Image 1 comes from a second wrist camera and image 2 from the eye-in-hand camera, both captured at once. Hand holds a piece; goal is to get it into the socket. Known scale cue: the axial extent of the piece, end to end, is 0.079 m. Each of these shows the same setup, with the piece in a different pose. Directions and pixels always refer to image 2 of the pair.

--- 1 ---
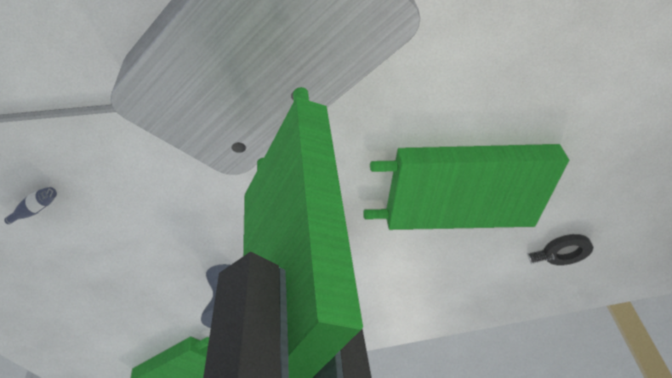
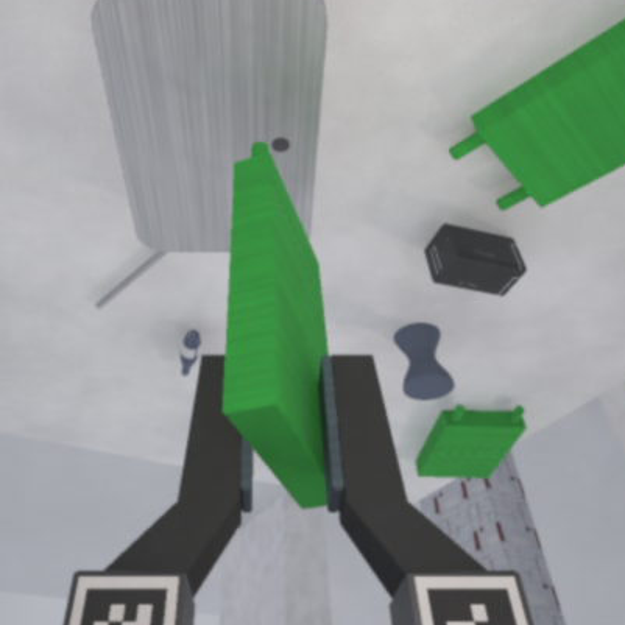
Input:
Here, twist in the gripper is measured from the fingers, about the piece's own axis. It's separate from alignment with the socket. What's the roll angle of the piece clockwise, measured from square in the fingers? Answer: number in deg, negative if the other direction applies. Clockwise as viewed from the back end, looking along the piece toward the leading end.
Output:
-20
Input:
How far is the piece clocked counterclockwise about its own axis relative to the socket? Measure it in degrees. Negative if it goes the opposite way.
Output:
+20
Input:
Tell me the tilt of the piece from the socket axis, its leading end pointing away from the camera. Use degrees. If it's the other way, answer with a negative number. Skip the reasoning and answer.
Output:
+1

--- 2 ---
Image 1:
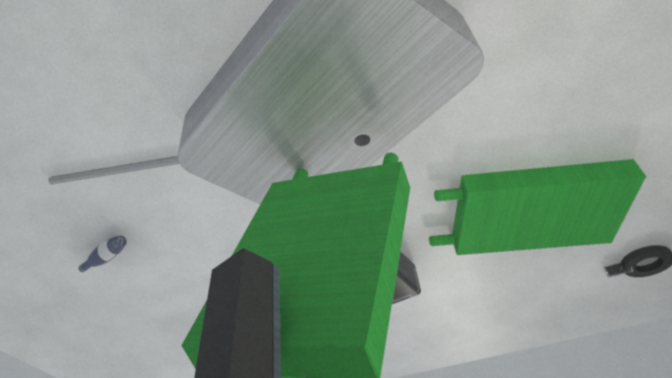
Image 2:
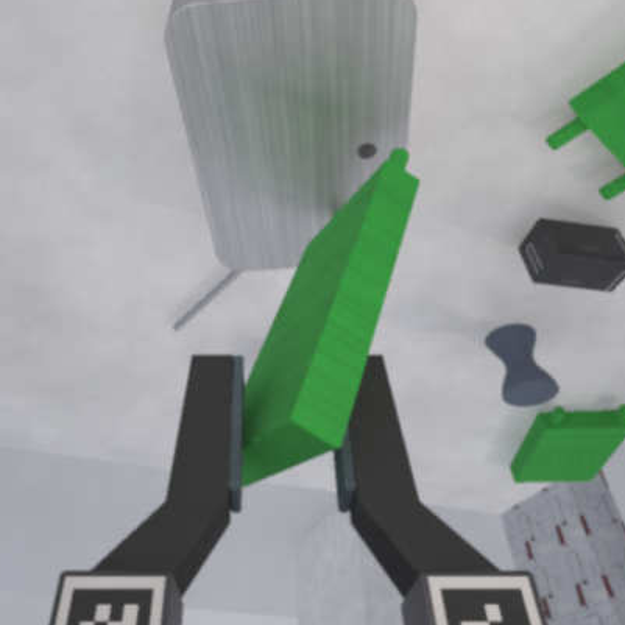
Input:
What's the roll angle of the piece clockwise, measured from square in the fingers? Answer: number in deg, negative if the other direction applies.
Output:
+24
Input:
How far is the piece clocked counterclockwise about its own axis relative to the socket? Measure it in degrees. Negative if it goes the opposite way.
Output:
-30

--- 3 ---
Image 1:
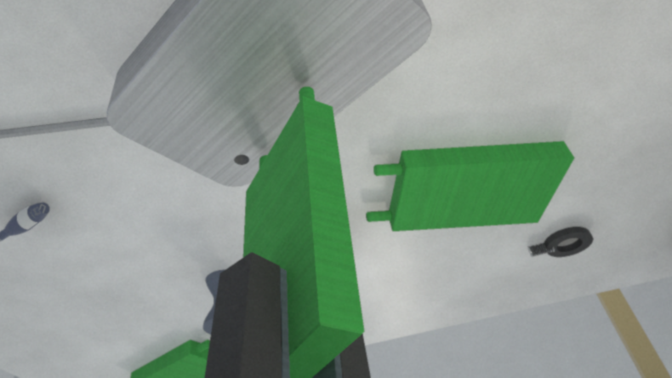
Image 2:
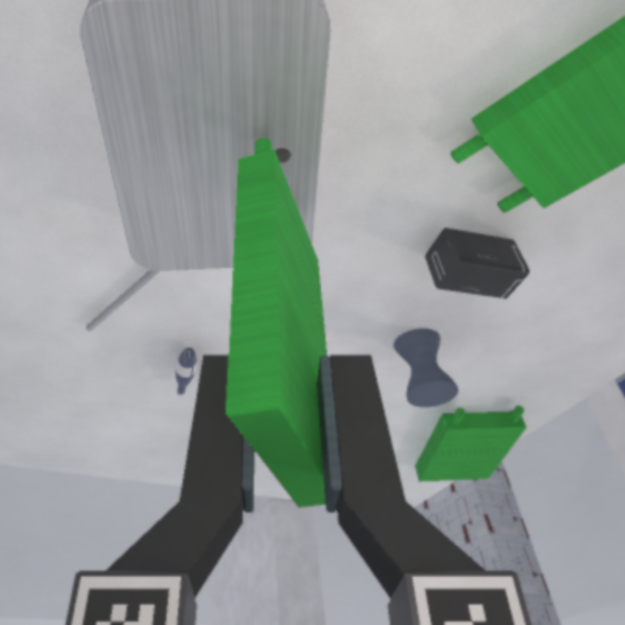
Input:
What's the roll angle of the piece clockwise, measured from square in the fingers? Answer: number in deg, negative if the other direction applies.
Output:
-18
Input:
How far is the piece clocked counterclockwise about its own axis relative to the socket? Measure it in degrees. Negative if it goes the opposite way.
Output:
+18

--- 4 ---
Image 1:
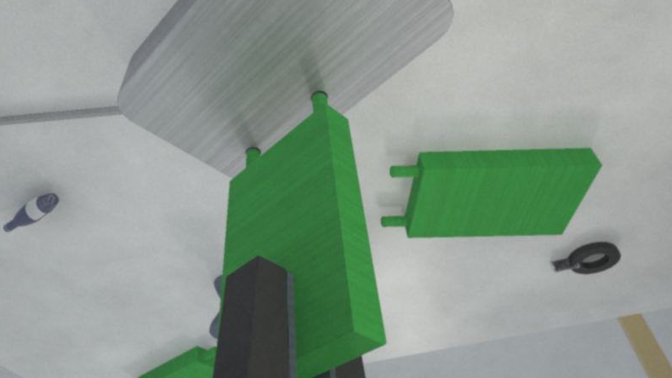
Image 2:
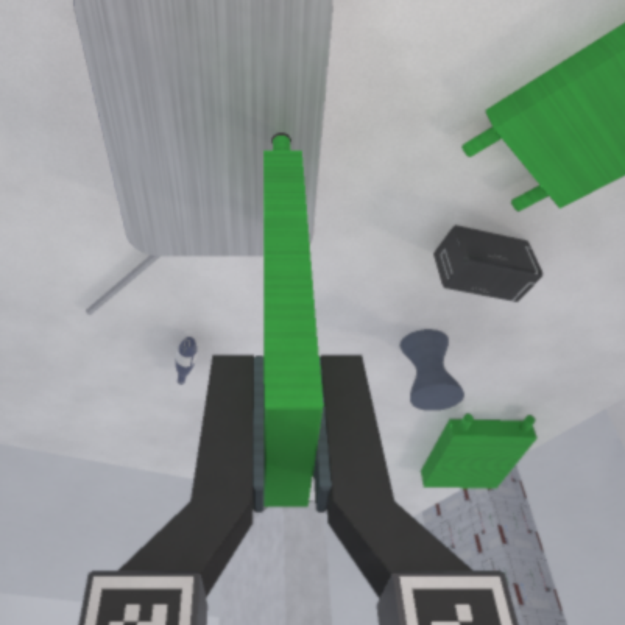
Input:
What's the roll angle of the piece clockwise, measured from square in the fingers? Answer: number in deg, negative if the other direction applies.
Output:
0
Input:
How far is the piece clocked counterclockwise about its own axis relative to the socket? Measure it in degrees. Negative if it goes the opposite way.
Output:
0
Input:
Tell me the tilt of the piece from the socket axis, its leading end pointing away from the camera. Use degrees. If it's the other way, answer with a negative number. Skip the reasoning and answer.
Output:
0
